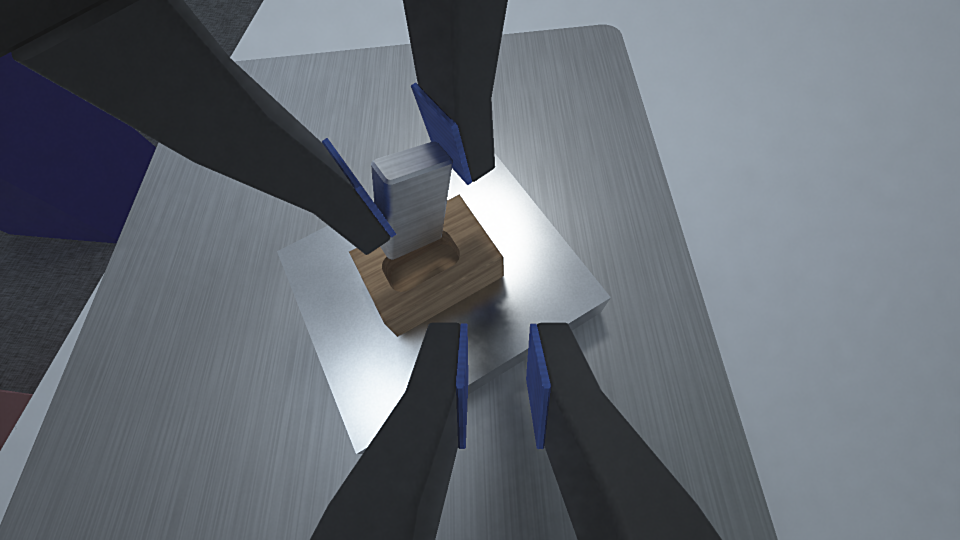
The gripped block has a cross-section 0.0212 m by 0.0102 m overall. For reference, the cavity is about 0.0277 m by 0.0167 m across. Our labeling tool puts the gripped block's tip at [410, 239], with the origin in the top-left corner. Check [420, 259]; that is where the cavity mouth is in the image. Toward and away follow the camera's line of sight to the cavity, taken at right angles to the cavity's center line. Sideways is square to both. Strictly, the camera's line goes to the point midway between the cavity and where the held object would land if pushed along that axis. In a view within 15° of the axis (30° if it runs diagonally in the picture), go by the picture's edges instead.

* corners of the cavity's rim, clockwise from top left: [377, 260], [443, 225], [465, 258], [396, 297]
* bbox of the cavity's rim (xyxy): [377, 225, 465, 297]
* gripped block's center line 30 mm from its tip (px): [412, 175]
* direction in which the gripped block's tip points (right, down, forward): [-0.17, 0.54, 0.82]
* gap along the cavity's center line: 8.4 mm
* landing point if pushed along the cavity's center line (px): [415, 250]

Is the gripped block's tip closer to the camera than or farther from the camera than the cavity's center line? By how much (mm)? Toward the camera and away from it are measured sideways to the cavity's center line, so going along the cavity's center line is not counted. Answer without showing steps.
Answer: farther, 4.3 mm

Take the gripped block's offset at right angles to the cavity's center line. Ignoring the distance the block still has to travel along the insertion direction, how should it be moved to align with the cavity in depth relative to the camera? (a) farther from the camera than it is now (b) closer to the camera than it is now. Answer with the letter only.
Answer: b

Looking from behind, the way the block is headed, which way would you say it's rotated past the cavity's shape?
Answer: Counterclockwise.

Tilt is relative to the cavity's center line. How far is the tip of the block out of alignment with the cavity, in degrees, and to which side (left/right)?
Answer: 16 degrees, left

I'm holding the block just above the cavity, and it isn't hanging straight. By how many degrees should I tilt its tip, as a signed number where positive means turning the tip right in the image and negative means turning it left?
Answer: 16°

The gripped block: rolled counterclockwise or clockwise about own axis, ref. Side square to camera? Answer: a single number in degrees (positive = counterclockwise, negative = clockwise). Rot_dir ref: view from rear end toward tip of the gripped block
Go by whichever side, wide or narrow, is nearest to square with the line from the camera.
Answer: 32

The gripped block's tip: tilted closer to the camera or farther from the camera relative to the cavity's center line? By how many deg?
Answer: closer, 1°
